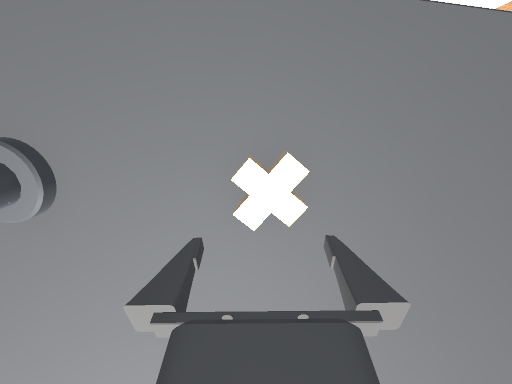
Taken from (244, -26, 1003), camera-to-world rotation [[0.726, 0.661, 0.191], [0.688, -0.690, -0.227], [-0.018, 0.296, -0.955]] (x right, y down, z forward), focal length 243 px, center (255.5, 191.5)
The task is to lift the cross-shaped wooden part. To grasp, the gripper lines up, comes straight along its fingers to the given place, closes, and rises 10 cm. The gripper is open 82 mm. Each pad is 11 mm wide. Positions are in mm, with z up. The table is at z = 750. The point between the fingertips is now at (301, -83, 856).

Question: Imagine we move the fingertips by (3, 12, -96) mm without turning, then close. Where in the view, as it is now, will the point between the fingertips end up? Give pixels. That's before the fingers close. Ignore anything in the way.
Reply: (272, 190)

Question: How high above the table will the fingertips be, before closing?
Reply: 10 mm

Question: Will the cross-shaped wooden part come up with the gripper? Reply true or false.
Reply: true

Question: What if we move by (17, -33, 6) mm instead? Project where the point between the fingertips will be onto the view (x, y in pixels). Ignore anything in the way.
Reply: (247, 291)
